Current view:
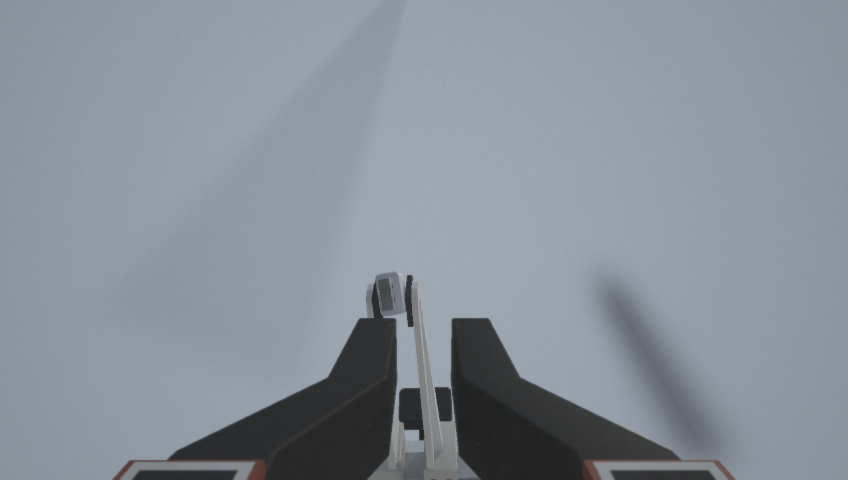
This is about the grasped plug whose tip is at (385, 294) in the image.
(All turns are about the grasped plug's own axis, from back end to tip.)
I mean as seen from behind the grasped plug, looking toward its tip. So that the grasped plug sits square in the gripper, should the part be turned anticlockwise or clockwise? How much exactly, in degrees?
anticlockwise, 7°
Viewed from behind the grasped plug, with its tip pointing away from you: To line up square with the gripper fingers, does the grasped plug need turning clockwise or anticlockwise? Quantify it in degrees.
anticlockwise, 7°
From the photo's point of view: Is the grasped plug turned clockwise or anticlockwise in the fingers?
anticlockwise
